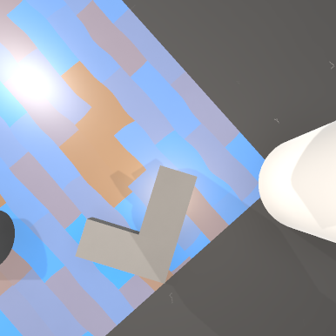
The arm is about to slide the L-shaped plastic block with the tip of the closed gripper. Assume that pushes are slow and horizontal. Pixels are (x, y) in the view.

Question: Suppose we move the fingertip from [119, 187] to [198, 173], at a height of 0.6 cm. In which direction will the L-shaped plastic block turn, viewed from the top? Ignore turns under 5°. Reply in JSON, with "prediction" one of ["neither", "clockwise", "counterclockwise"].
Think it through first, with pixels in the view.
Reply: In the view, it goes mostly right.
The center of mass is at [145, 229].
The push's line passes above the center of mass.
Pushing right, above the center of mass, turns it clockwise.
Answer: {"prediction": "clockwise"}
